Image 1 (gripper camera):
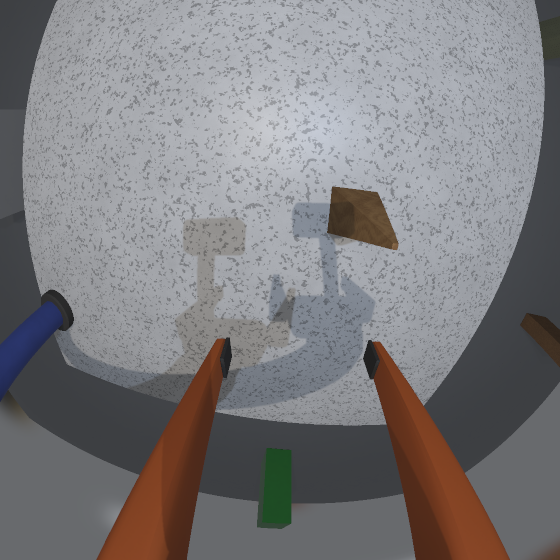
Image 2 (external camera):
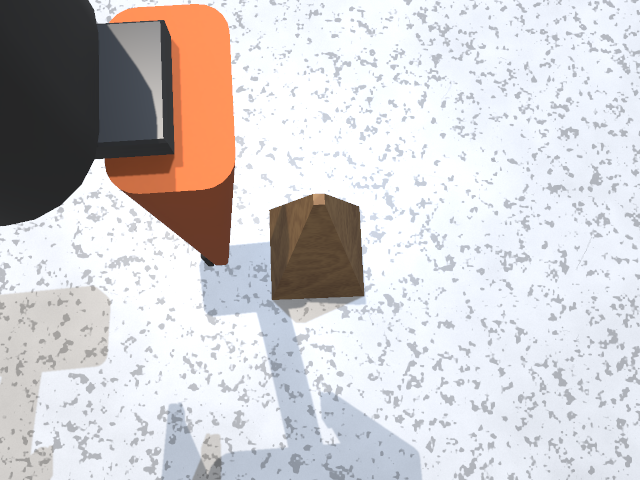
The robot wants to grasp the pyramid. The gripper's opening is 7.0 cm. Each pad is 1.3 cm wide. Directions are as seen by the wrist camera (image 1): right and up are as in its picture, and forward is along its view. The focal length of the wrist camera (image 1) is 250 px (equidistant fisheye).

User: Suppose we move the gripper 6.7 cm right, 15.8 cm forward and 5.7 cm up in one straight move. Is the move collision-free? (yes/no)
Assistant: yes

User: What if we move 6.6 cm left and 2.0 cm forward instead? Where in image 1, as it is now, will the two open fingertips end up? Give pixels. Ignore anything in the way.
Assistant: [140, 332] and [243, 341]

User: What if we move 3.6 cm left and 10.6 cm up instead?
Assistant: [173, 155] and [295, 150]

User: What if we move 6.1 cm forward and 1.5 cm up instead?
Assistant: [246, 305] and [339, 308]

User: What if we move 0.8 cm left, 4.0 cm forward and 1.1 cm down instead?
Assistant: [231, 346] and [334, 349]

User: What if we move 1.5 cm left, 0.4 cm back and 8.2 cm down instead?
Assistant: [215, 468] and [329, 472]

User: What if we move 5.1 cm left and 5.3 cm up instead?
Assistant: [142, 246] and [267, 246]

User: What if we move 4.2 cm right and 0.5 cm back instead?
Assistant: [315, 349] and [436, 344]

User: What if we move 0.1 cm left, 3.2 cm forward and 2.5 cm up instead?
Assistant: [238, 294] and [348, 297]
